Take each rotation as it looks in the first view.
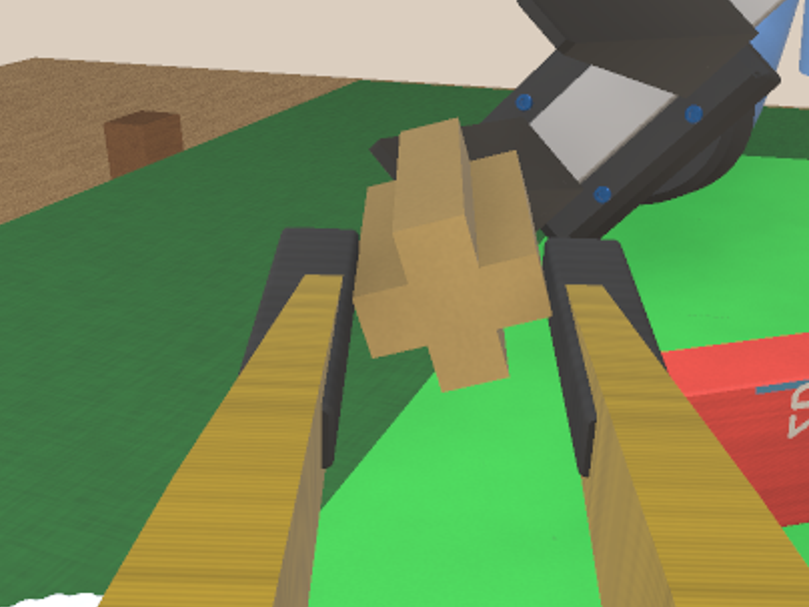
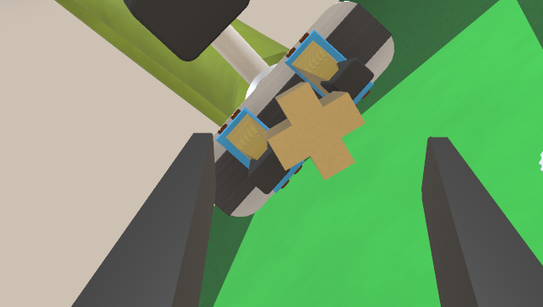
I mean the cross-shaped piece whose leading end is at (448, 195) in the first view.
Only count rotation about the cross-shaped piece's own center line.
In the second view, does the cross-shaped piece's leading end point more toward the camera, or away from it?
Toward

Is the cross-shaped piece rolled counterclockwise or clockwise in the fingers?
Counterclockwise
